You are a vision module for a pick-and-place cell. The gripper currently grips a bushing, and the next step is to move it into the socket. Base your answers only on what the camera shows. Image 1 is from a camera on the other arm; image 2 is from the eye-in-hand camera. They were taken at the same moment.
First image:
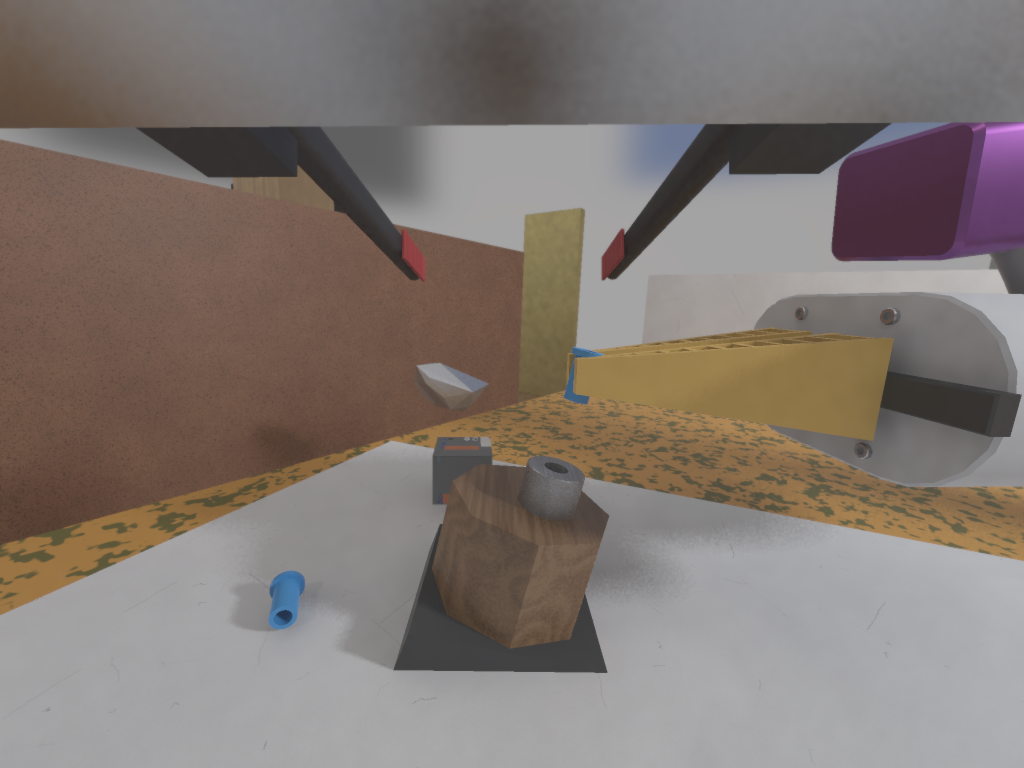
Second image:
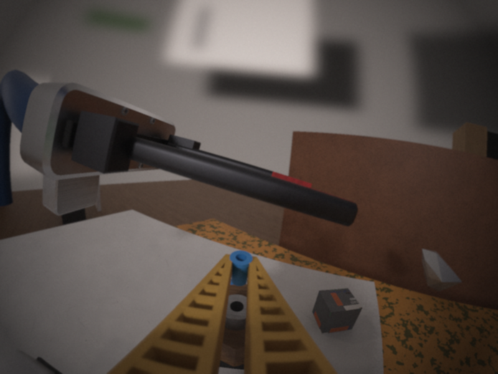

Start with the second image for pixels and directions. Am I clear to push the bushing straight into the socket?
Yes. It's lined up and straight, so slide it straight in.
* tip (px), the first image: (575, 400)
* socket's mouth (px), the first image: (556, 467)
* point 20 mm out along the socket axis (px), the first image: (572, 412)
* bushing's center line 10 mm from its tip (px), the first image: (583, 371)
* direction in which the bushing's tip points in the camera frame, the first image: [-0.24, 0.95, 0.18]
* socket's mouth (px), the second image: (236, 306)
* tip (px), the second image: (239, 280)
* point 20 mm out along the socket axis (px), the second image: (238, 285)
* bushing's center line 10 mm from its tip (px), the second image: (240, 267)
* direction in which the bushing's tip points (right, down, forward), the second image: [-0.08, 0.93, 0.36]
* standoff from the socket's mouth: 24.4 mm
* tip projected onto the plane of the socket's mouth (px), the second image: (236, 306)
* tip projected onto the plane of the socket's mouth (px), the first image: (556, 467)
